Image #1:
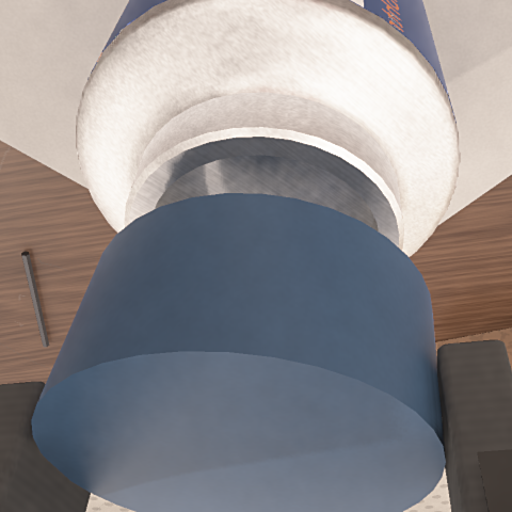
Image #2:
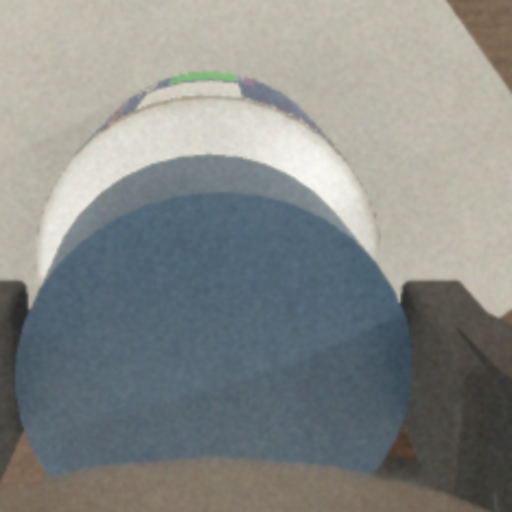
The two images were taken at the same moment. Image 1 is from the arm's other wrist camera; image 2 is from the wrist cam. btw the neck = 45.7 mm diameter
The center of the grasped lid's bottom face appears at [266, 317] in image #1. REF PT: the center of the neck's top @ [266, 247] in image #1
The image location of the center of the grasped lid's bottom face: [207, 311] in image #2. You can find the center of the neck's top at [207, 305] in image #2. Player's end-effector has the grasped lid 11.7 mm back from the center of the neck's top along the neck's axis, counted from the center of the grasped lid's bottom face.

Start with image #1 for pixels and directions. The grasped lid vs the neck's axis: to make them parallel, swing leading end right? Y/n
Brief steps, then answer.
Leading end at [266, 317]
20 mm back along its center line: [247, 437]
If it were straight, that would be at [256, 436]
The difference has a component of 8.9 px left
At about 7.57 px/mm, that's 8.9 / 7.57 = 1.2 mm
Its rear end leans asin(1.2 / 20) = 3° that way, so its leading end points right
So: no
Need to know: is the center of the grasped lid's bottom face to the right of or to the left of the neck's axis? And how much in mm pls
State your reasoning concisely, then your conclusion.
Leading end at [266, 317], neck at [266, 247]
Gap along the axis ≈ 11.7 mm
Pushed straight on, it lands at [270, 262]
Its miss has a component of 5.4 px right
Scale that way ≈ 6.01 px/mm
Offset = 5.4 / 6.01 = 0.9 mm
So: 0.9 mm right
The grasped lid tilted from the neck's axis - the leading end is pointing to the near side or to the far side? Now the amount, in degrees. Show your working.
Leading end at [266, 317]
20 mm back along its center line: [247, 437]
If it were straight, that would be at [256, 436]
The difference has a component of 1.0 px to the far side
At about 3.51 px/mm, that's 1.0 / 3.51 = 0.3 mm
Its rear end leans asin(0.3 / 20) = 1° that way, so its leading end points to the near side
So: 1° to the near side
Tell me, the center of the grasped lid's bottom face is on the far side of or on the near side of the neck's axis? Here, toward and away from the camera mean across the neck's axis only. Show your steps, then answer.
Image #1: leading end at [266, 317], neck at [266, 247]
Image #2: leading end at [207, 311], neck at [207, 305]
Let g be the gap along the axis, d the offset away from image #1's camera, and s the offset to the right in image #1
s ≈ 0.9 mm
In image #1 it looks 10.9 mm out along the axis: 0.72 g + 0.7 d = 10.9
In image #2 it looks 1.0 mm out along the axis: 0.39 g - 0.89 d - 0.23 s = 1.0
Solving: g = 11.5 mm, d = 3.7 mm
So: far side
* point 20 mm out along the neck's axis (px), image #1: [257, 347]
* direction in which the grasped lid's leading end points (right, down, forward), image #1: [0.03, -0.73, 0.69]
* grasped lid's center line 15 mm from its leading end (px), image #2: [213, 353]
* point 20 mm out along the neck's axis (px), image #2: [206, 356]
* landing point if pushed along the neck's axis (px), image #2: [208, 284]
